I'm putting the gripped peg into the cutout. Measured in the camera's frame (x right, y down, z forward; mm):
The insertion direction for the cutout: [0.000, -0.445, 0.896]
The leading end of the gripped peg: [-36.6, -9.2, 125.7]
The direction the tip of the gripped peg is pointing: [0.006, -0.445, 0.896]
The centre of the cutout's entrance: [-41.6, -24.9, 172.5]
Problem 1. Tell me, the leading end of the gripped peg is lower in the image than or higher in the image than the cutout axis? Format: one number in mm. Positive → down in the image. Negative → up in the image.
-6.8

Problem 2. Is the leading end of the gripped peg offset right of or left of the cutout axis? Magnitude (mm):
5.0 mm right

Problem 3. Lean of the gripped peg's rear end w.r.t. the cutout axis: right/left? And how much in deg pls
0°
